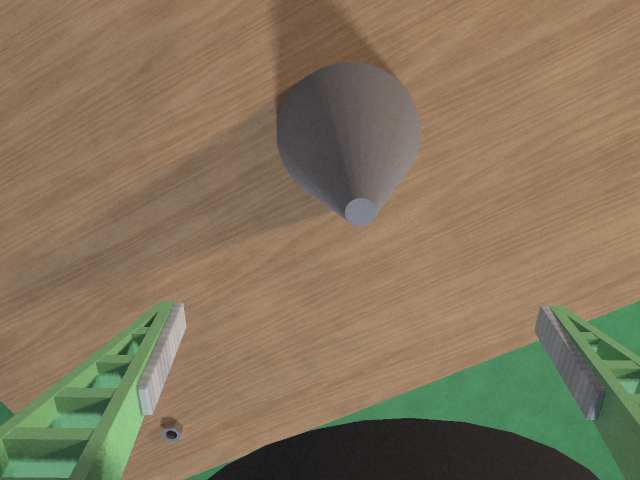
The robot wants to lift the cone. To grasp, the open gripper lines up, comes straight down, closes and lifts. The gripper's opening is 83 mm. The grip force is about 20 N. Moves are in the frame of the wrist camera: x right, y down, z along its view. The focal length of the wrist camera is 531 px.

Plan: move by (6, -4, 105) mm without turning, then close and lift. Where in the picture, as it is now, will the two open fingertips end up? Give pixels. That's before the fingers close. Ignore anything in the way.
(259, 270) and (451, 272)

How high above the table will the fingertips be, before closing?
88 mm

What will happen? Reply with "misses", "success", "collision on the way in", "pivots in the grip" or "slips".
misses
